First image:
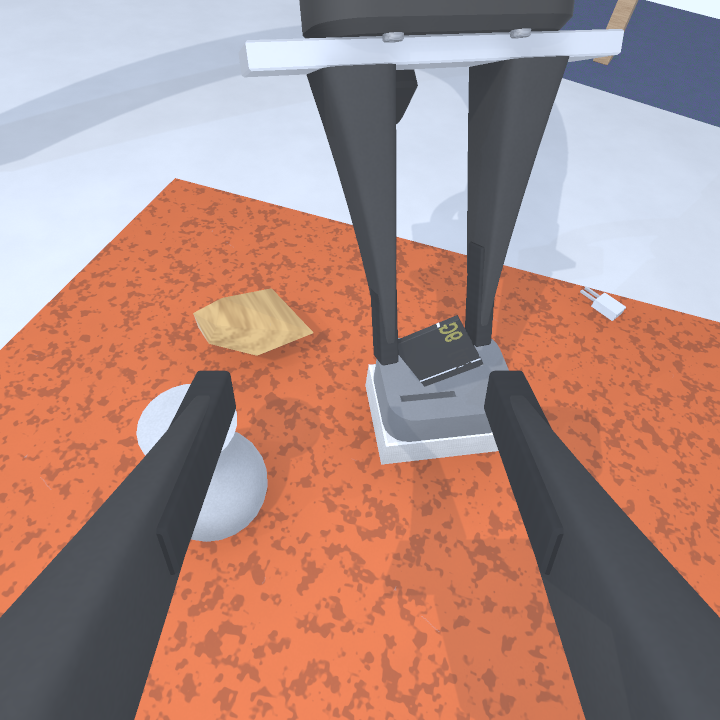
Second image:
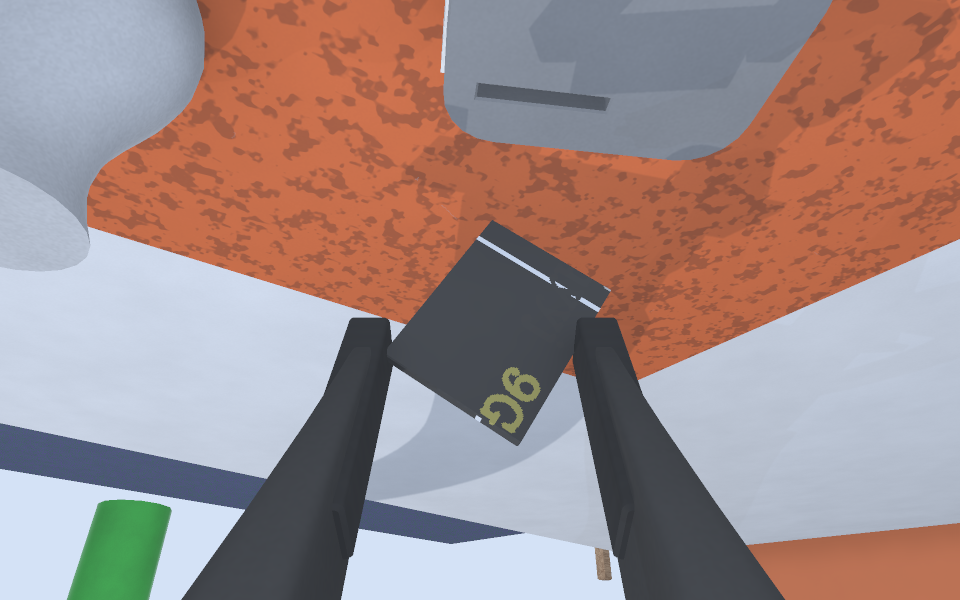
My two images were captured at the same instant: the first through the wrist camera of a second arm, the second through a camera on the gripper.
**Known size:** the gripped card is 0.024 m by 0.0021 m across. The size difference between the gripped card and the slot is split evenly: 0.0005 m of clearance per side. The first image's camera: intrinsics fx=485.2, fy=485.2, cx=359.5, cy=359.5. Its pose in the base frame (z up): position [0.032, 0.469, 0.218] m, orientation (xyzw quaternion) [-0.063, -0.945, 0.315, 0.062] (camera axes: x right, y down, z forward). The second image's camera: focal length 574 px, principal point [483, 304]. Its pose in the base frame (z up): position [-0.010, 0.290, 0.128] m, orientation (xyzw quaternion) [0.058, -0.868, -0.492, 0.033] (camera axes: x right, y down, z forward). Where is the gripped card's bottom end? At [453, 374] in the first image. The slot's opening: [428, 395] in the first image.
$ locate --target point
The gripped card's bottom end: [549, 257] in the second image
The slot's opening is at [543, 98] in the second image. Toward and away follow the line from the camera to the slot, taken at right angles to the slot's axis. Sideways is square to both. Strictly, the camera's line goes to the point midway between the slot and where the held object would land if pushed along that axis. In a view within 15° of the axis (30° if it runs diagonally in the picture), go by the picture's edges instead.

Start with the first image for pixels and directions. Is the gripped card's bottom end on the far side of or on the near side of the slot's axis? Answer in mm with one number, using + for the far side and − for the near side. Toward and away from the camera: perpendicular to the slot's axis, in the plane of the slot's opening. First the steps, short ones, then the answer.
The first image: leading end at [453, 374], slot at [428, 395]
The second image: leading end at [549, 257], slot at [543, 98]
Let g be the gap along the axis, d the offset away from the first image's camera, and s the offset to the right in the first image
s ≈ 6.2 mm
In the first image it looks 10.9 mm out along the axis: 0.58 g + 0.82 d - 0.02 s = 10.9
In the second image it looks 26.1 mm out along the axis: 0.64 g - 0.52 d + 0.57 s = 26.1
Solving: g = 29.3 mm, d = -7.3 mm
Answer: -7.3
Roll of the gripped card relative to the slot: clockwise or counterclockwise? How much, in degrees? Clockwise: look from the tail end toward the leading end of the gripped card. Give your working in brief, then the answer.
Across its leading end, its midline runs from [424, 384] to [483, 362]
Matched to the slot, that would run from [424, 385] to [482, 362]
So it's rolled about 2° clockwise
Answer: Clockwise, 2°
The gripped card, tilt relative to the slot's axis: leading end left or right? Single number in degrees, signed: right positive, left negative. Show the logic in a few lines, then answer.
Leading end at [453, 374]
30 mm back along its center line: [426, 333]
If it were straight, that would be at [473, 321]
The difference has a component of 40.3 px left
At about 3.02 px/mm, that's 40.3 / 3.02 = 13.3 mm
Its tail end leans asin(13.3 / 30) = 26° that way, so its leading end points right
Answer: 26
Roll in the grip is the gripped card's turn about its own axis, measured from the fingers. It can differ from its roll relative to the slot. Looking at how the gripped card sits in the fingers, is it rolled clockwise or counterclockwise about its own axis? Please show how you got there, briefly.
Across its leading end, its midline runs from [424, 384] to [483, 362]
Square in the fingers, that would run from [425, 389] to [481, 358]
So it's rolled about 10° clockwise
Answer: Clockwise
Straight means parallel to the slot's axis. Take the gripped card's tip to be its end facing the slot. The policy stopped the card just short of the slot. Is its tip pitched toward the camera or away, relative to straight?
Its tip is pitched away from the camera.
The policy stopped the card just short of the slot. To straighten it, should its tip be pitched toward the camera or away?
Its tip should be pitched toward the camera.
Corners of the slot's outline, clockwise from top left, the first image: [400, 395], [454, 390], [456, 396], [402, 401]
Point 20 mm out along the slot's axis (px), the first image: [437, 369]
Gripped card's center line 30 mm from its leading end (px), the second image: [456, 389]
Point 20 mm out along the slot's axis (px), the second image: [550, 178]
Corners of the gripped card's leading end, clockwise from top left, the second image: [492, 219], [611, 289], [607, 295], [490, 226]
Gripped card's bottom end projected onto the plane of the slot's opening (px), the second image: [540, 137]
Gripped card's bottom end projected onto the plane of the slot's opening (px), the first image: [437, 413]
